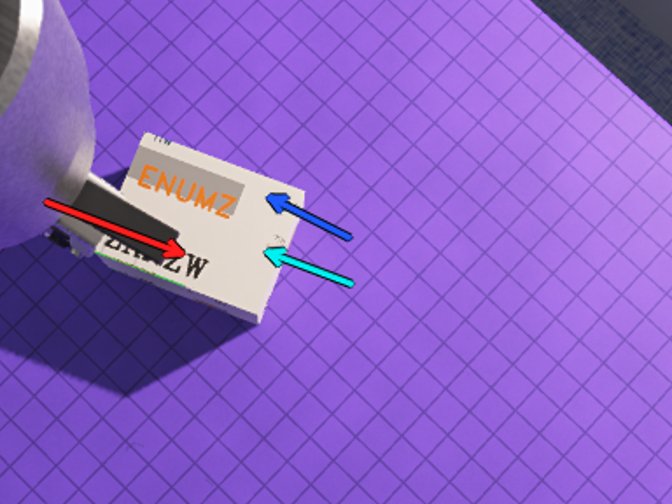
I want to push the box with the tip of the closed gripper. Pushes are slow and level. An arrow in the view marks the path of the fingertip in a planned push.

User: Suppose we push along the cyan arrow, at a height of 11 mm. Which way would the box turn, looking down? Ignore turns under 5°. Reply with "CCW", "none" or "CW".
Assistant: none
